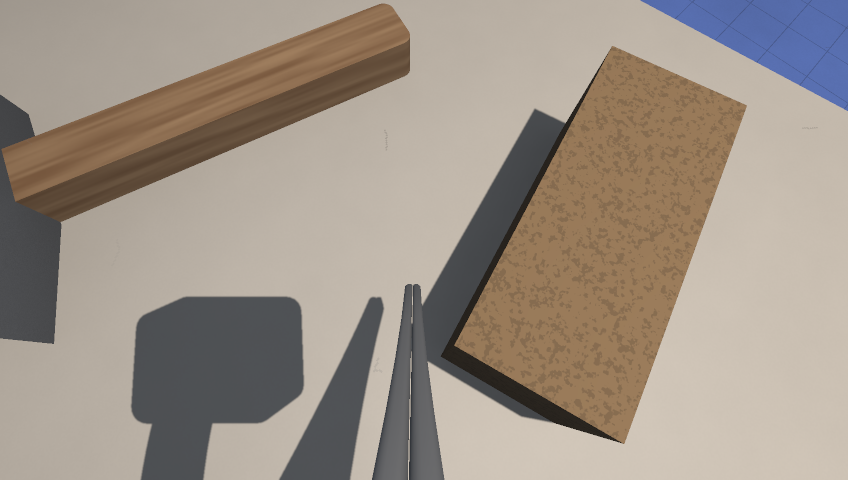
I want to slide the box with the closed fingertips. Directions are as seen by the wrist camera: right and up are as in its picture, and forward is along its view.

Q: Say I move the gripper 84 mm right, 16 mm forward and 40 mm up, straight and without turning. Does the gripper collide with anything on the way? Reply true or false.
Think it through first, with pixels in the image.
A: Path of the gripper's tip: (412, 290) to (670, 163)
Height above the table: 44 mm to 44 mm
After 15 mm, a finger hits the box at (471, 314).
Answer: true

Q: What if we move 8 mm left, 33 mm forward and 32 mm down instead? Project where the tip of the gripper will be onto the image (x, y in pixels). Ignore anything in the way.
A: (392, 366)

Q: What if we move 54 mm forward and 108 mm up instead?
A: (416, 17)

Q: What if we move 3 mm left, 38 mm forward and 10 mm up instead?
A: (406, 250)

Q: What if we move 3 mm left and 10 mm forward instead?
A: (405, 286)
